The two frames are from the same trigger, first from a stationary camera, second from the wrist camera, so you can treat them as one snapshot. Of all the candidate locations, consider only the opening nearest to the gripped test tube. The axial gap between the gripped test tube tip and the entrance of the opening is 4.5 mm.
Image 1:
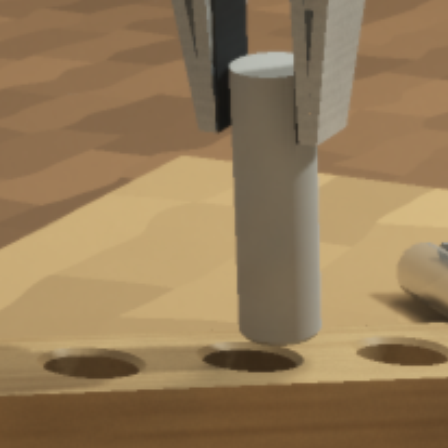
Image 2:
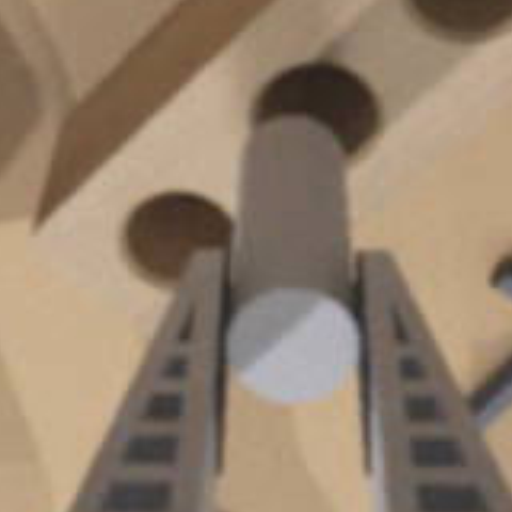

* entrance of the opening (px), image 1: (250, 356)
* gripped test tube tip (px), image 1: (280, 331)
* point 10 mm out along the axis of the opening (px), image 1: (253, 305)
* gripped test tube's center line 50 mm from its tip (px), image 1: (272, 76)
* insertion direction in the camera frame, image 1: [-0.06, 0.95, 0.30]
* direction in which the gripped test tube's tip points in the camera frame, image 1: [0.04, 0.91, 0.42]
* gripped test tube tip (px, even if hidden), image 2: (292, 162)
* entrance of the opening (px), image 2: (317, 118)
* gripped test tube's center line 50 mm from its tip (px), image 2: (292, 337)
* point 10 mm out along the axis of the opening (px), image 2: (316, 156)
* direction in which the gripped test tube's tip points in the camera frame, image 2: [0.05, -0.41, 0.91]
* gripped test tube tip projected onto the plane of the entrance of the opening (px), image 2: (292, 145)
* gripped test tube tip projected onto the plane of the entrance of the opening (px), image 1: (278, 354)
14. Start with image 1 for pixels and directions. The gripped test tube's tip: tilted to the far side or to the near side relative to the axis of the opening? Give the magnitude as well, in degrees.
far side, 7 deg
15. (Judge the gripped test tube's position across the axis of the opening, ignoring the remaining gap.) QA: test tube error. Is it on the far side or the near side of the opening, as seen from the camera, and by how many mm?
Far side, 2.6 mm
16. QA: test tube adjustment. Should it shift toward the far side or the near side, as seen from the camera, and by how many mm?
Near side, 2.6 mm
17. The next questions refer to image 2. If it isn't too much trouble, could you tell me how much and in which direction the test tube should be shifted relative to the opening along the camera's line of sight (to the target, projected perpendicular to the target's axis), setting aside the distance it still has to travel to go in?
4.8 mm toward the camera
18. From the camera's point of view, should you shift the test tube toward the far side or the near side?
The near side
